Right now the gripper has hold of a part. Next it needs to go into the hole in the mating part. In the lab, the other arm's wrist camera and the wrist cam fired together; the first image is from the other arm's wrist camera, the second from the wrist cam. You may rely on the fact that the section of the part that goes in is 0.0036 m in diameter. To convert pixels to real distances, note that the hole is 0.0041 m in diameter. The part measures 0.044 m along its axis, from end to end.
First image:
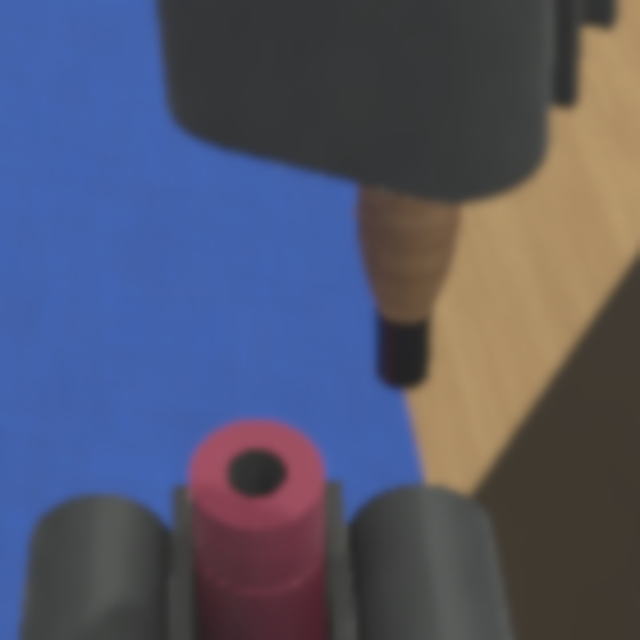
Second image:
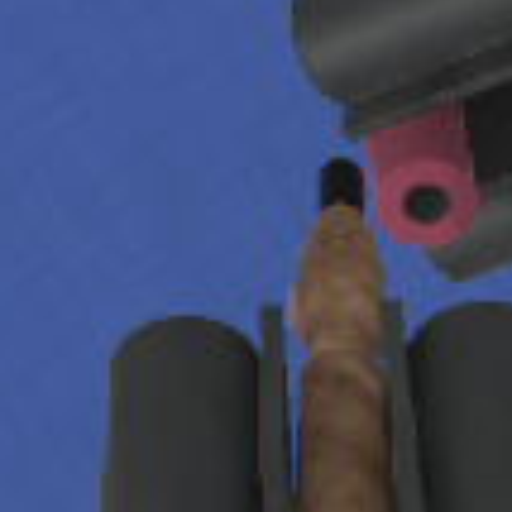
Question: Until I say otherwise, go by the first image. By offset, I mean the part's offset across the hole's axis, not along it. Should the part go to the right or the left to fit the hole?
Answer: It should go to the left.
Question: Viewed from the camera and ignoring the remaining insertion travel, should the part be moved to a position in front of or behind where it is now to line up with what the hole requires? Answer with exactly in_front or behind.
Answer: in_front
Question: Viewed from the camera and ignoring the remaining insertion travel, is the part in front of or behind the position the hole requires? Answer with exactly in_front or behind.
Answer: behind
